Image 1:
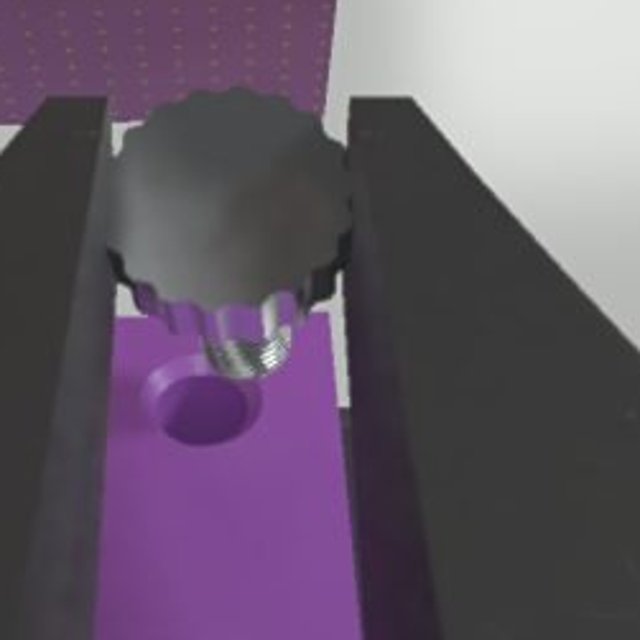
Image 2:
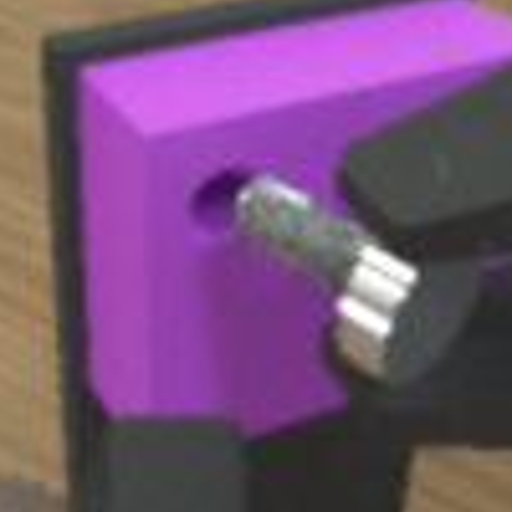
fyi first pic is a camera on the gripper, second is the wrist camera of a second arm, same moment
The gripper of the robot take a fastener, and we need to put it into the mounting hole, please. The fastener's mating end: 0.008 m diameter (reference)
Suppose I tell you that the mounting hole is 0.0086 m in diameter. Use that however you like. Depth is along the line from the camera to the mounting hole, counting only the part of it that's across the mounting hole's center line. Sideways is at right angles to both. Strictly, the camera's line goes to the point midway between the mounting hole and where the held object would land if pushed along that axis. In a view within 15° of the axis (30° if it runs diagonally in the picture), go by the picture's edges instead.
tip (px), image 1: (246, 341)
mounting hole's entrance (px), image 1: (201, 399)
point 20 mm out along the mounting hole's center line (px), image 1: (194, 236)
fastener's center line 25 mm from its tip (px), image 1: (227, 200)
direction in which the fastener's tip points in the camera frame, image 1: [0.07, 0.48, 0.88]
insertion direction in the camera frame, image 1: [0.02, 0.74, 0.68]
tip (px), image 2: (255, 206)
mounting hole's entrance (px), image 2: (226, 207)
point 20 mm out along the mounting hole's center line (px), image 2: (310, 291)
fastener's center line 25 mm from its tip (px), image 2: (428, 303)
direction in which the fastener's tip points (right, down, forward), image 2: [-0.67, -0.39, 0.64]
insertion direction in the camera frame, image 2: [-0.39, -0.43, 0.82]
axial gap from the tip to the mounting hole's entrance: 7 mm
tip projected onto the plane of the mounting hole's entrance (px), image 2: (226, 178)
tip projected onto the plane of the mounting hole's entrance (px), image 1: (247, 397)
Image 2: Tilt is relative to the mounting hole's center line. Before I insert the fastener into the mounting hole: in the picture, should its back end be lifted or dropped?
Dropped
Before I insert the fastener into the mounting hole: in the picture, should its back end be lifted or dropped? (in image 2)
Dropped
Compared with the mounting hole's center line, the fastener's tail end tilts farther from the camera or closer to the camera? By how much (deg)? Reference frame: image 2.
farther, 15 degrees
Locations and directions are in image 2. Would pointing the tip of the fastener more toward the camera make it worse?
Yes
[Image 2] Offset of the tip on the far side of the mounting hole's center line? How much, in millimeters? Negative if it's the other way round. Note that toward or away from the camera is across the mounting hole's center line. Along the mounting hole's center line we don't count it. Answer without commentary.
-3
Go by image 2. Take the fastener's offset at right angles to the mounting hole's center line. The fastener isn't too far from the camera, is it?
No, it isn't.
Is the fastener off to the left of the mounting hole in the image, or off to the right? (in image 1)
It's off to the right.
